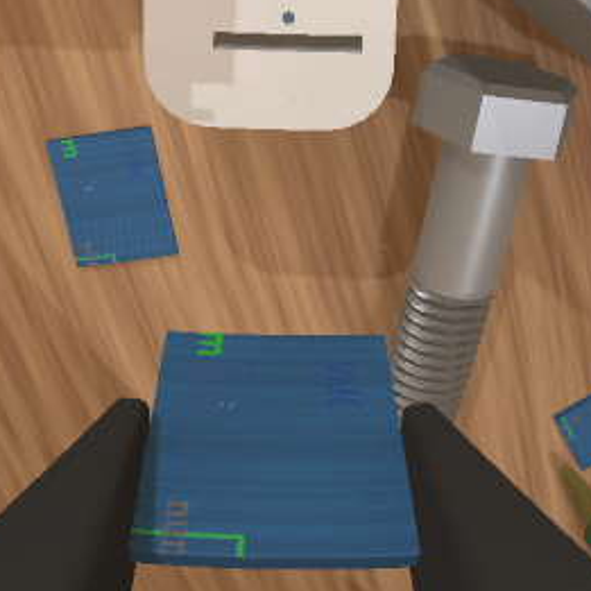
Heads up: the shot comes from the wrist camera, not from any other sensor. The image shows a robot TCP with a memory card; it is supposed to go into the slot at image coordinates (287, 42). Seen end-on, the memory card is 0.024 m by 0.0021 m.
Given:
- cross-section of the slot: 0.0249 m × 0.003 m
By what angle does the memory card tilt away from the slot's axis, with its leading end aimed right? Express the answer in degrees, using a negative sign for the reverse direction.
-1
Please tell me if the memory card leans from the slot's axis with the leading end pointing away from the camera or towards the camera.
towards
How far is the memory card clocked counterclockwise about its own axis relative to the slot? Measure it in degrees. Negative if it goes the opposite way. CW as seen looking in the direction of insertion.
0
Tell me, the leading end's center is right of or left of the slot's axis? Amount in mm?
0 mm
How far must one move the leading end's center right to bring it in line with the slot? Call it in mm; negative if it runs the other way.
0
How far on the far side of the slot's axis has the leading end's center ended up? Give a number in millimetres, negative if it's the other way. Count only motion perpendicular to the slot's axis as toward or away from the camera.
+21
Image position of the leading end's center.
(275, 341)
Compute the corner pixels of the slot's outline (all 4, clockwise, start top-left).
(213, 31), (362, 35), (361, 52), (213, 48)
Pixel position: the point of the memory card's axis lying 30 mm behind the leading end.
(274, 546)
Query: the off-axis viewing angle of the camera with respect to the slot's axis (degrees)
13°
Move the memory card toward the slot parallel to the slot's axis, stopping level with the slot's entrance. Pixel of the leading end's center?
(281, 161)
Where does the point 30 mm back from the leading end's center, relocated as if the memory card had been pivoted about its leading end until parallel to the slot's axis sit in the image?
(268, 518)
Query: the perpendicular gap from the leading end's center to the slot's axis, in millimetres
21 mm
